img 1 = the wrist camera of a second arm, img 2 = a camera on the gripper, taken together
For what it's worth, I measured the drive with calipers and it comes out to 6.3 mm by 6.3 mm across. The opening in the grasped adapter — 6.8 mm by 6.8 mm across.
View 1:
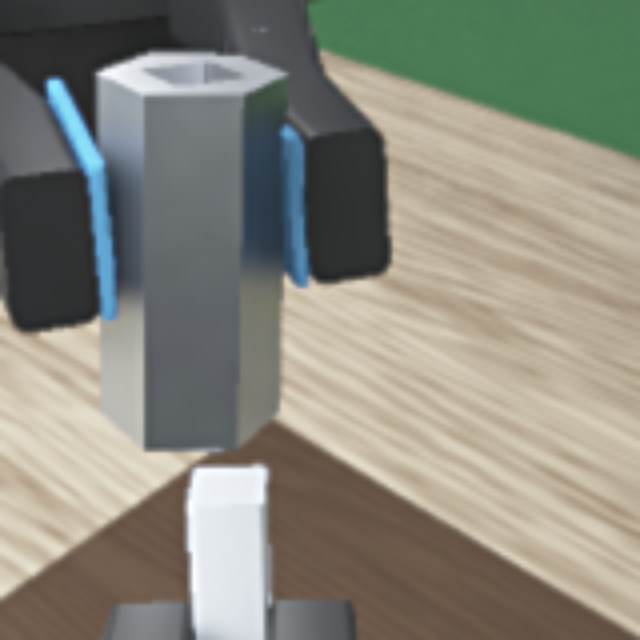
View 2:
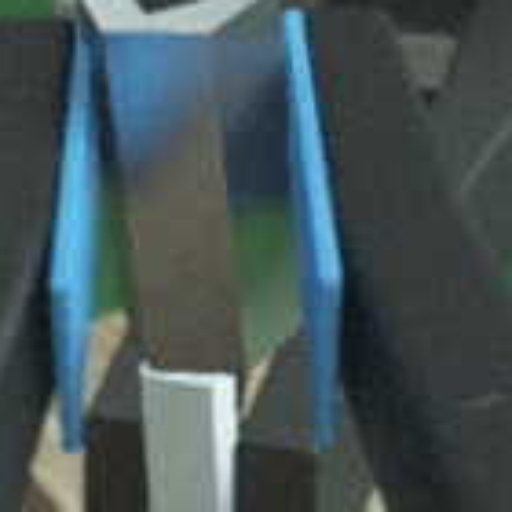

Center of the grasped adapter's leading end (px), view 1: x=191, y=415
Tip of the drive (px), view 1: x=228, y=485
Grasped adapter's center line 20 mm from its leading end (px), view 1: x=192, y=195
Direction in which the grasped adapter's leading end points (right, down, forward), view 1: [-0.03, 0.98, 0.22]
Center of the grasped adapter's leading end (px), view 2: x=213, y=316
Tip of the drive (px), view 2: x=186, y=353
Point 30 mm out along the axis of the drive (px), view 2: x=166, y=43
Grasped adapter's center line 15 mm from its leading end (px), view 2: x=194, y=160
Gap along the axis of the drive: 6 mm
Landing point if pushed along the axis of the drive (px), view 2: x=216, y=373
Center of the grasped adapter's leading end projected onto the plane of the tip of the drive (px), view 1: x=194, y=476

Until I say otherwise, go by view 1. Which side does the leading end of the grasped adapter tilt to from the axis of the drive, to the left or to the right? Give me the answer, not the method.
Left

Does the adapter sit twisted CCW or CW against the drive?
It sits twisted 35.0° CCW.

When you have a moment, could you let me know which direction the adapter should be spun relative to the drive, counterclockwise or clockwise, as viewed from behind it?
Clockwise

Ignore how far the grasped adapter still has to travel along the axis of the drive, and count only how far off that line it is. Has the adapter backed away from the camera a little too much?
Yes

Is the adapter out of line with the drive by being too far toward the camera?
No

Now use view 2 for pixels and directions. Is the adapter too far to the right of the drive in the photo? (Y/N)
Y

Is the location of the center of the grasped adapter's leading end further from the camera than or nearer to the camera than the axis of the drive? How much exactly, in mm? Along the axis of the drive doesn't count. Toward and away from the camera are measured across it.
3 mm nearer

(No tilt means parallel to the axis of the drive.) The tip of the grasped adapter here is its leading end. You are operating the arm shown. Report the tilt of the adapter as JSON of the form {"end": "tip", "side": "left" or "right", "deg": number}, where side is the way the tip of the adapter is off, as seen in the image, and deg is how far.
{"end": "tip", "side": "right", "deg": 2.9}
